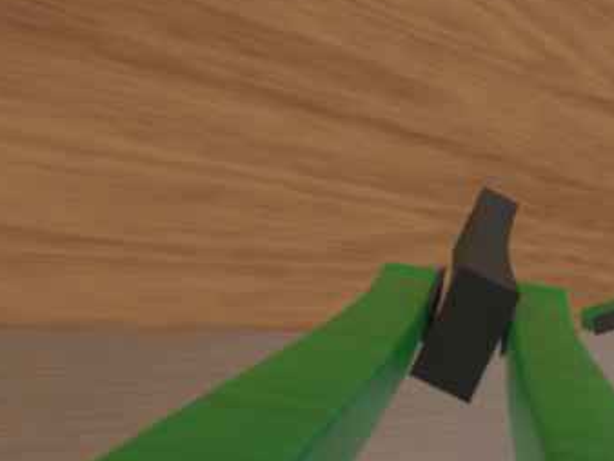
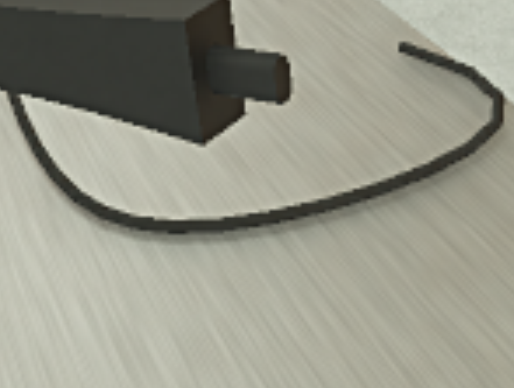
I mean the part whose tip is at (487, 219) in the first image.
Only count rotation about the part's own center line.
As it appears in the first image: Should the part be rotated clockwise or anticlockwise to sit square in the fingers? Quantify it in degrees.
anticlockwise, 17 degrees

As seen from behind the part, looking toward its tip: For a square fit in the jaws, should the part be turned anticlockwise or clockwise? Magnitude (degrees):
anticlockwise, 17 degrees
